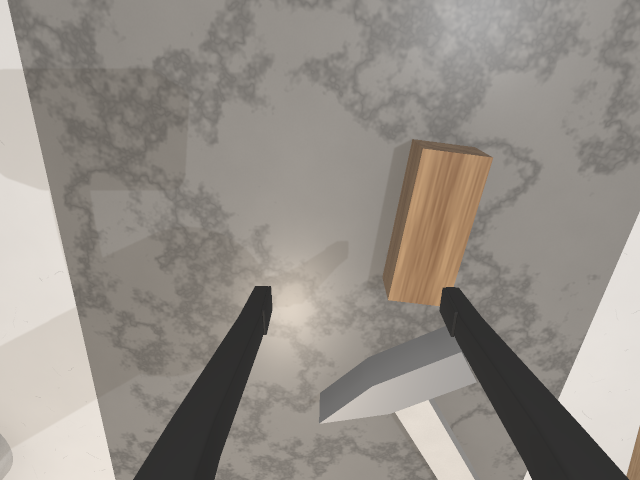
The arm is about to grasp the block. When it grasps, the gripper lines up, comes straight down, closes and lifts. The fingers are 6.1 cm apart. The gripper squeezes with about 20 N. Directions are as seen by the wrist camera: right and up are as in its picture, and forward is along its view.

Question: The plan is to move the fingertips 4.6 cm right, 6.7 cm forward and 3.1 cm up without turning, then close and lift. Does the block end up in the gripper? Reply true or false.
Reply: true

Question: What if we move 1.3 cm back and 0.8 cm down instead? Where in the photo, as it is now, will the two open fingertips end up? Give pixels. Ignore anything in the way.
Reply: (267, 327) and (453, 329)

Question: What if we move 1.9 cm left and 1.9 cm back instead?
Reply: (204, 306) and (398, 308)
